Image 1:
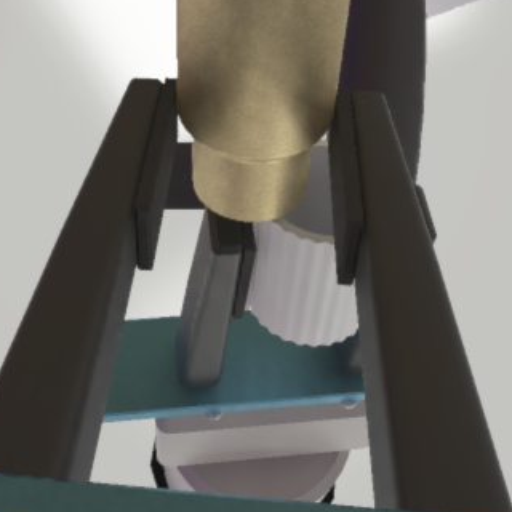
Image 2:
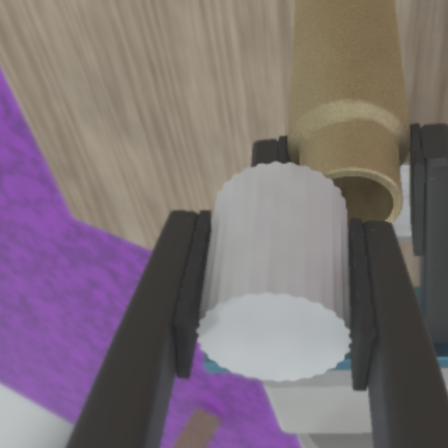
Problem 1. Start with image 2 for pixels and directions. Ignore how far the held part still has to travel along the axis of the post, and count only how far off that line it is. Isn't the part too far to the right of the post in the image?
No

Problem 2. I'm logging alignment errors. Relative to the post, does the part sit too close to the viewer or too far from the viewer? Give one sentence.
It sits too far from the viewer.

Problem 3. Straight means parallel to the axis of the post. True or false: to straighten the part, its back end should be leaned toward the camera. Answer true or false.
false
